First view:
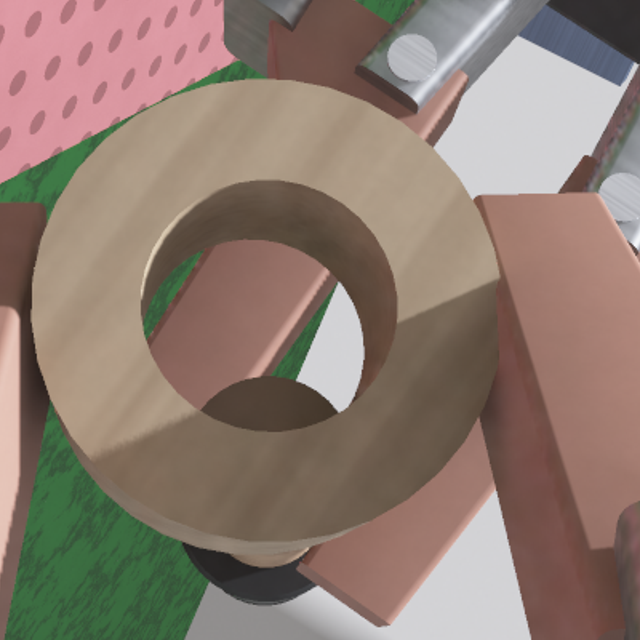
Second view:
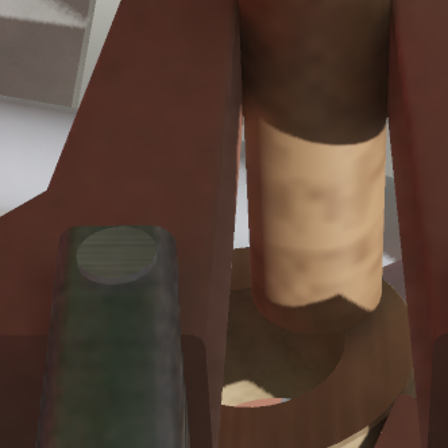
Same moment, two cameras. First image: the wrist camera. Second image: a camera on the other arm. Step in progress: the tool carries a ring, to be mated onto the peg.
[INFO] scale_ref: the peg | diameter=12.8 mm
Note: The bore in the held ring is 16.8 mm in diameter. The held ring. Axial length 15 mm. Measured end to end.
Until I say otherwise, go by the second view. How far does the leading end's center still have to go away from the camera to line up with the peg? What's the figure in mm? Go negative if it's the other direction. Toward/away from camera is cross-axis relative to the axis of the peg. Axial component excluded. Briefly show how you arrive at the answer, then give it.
Leading end at (256, 343), peg at (316, 287)
Gap along the axis ≈ 1.4 mm
Pushed straight on, it lands at (255, 332)
Its miss has a component of 43.2 px toward the camera
Scale that way ≈ 7.26 px/mm
Offset = 43.2 / 7.26 = 6.0 mm
Final answer: +6.0
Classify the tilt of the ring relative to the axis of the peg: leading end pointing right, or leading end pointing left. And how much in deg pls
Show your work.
Leading end at (256, 343)
10 mm back along its center line: (264, 420)
If it were straight, that would be at (259, 415)
The difference has a component of 5.3 px right
At about 10.1 px/mm, that's 5.3 / 10.1 = 0.5 mm
Its rear end leans asin(0.5 / 10) = 3° that way, so its leading end points left
Final answer: left, 3°
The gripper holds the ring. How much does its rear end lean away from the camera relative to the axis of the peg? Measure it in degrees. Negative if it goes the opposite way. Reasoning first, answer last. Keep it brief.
Leading end at (256, 343)
10 mm back along its center line: (264, 420)
If it were straight, that would be at (259, 415)
The difference has a component of 4.8 px toward the camera
At about 7.78 px/mm, that's 4.8 / 7.78 = 0.6 mm
Its rear end leans asin(0.6 / 10) = 3° that way, so its leading end points away from the camera
Final answer: -3
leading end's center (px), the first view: (252, 348)
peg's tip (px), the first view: (268, 460)
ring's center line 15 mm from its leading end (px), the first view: (269, 304)
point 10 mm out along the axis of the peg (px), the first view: (269, 445)
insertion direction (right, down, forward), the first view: [0.01, 0.16, 0.99]
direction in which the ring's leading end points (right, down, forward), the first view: [-0.07, 0.18, 0.98]
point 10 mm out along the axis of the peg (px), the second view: (317, 360)
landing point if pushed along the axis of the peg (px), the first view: (252, 351)
